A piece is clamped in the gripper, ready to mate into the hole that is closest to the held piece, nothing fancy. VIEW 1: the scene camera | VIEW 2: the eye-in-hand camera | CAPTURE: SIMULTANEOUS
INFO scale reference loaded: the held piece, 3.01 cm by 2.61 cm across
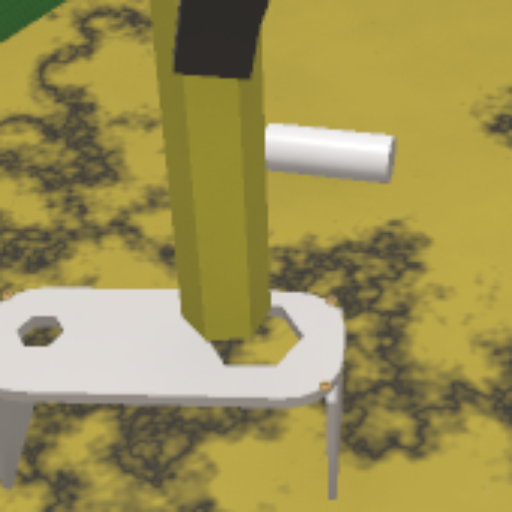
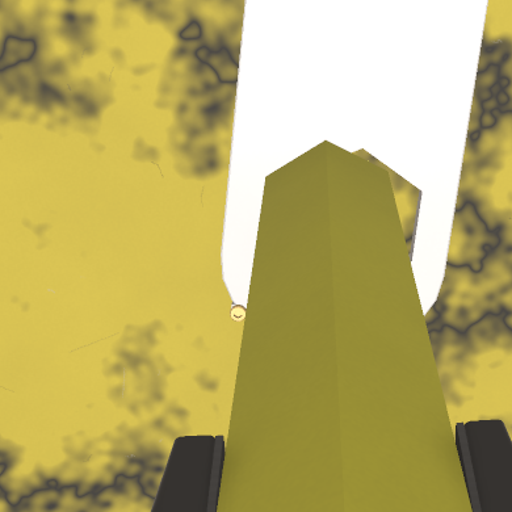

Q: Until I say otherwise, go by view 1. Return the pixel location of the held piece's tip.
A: [226, 313]
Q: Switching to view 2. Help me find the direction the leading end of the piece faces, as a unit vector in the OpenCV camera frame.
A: [-0.06, -0.29, 0.96]
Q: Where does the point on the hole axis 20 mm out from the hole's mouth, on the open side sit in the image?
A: [356, 250]
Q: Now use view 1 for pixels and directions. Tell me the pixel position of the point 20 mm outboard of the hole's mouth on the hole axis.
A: [250, 291]
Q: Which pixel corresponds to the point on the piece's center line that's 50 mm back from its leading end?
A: [217, 191]
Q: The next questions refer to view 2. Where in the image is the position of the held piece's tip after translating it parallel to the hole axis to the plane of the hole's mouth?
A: [327, 184]
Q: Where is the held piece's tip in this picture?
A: [328, 207]
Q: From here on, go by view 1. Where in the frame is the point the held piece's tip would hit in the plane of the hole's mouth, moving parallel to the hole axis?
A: [229, 348]
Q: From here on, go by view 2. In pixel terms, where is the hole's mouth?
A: [353, 219]
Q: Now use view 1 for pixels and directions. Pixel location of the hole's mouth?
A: [253, 335]
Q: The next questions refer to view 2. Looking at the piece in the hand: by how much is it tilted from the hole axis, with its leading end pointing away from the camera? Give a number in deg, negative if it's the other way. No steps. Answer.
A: -1
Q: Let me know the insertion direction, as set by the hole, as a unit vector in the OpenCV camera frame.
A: [-0.06, -0.27, 0.96]
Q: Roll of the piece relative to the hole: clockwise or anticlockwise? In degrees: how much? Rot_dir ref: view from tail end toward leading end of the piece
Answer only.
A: anticlockwise, 9°
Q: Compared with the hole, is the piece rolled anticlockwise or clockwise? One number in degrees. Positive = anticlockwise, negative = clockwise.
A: 9
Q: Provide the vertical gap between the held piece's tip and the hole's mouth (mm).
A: 16 mm
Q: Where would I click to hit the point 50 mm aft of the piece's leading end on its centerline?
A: [333, 307]
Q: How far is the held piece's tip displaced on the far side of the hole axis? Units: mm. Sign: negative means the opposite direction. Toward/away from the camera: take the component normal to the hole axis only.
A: -9
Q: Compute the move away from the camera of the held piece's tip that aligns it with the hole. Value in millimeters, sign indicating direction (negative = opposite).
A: 9
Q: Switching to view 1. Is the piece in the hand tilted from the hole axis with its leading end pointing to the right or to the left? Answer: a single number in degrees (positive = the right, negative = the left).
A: -1
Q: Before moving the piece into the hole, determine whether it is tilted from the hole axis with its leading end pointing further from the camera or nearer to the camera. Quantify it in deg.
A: 0°
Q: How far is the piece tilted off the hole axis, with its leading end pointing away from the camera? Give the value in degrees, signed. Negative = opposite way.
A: 0
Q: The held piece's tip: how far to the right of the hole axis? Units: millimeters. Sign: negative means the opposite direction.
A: -9
